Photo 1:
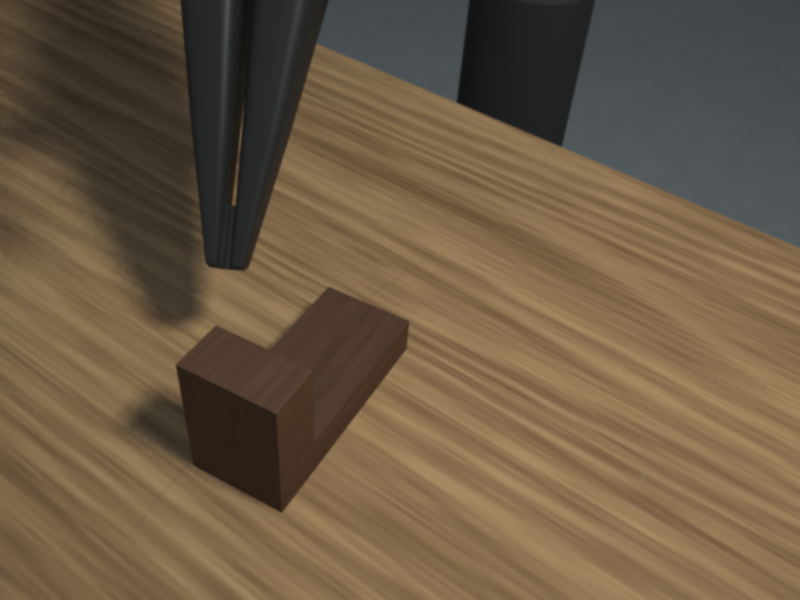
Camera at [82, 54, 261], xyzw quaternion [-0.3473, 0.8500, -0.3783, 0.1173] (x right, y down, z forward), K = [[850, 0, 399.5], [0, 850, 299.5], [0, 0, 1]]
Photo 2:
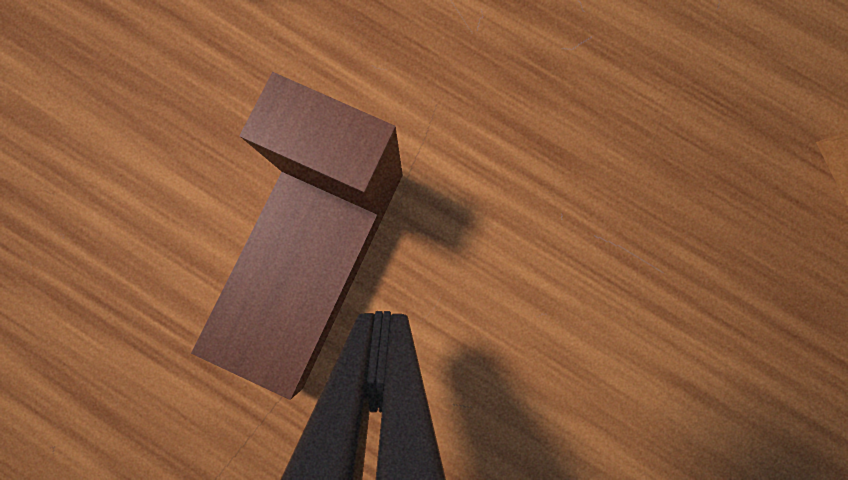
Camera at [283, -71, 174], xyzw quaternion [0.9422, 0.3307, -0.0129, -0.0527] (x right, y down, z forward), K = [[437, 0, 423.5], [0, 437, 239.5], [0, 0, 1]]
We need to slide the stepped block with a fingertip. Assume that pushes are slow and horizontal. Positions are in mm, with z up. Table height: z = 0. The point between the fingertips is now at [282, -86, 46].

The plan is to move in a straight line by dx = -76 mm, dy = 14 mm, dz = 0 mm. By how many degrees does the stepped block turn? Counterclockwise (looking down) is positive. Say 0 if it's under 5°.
0

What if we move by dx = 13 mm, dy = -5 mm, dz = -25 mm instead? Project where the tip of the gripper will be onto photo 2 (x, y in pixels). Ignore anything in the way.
[410, 355]

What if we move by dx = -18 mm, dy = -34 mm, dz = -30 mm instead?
[288, 361]

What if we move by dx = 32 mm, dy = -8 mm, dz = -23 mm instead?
[446, 400]

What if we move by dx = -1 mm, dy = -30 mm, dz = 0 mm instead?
[312, 408]
